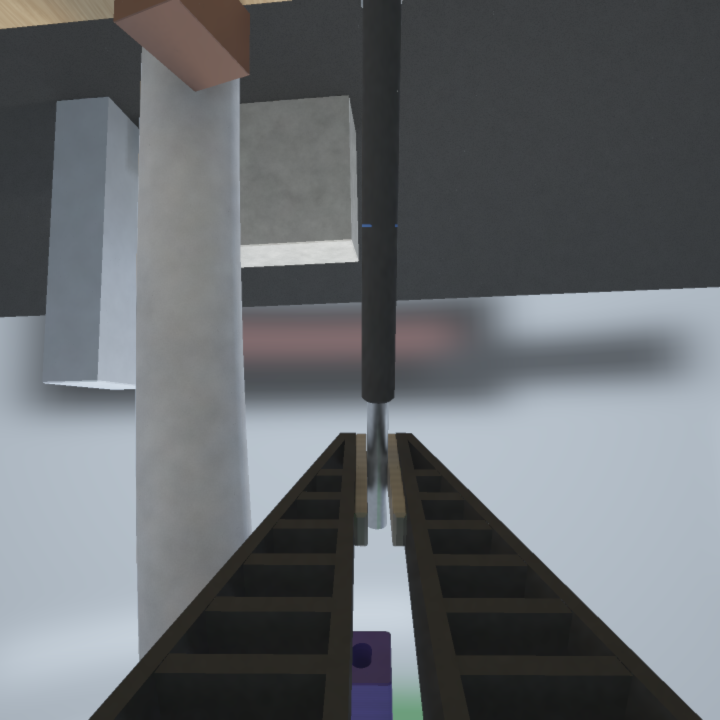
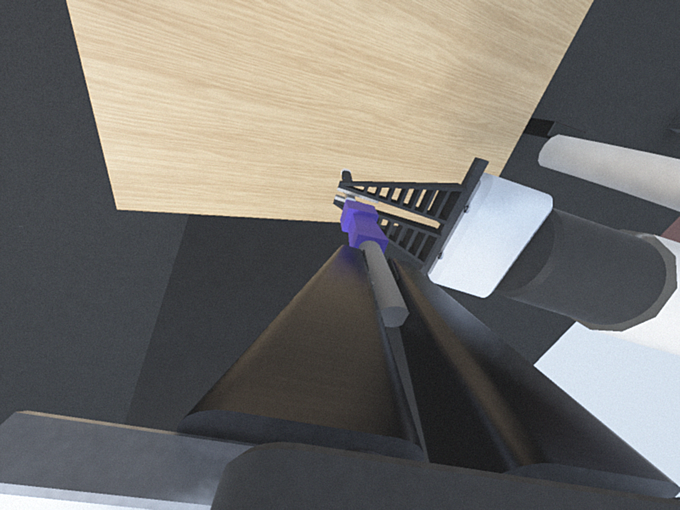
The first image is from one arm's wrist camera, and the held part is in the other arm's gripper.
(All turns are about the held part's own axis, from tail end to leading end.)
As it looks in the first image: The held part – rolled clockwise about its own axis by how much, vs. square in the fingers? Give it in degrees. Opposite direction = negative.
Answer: 2
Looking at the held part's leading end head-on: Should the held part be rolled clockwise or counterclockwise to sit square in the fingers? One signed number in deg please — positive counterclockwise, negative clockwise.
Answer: 2
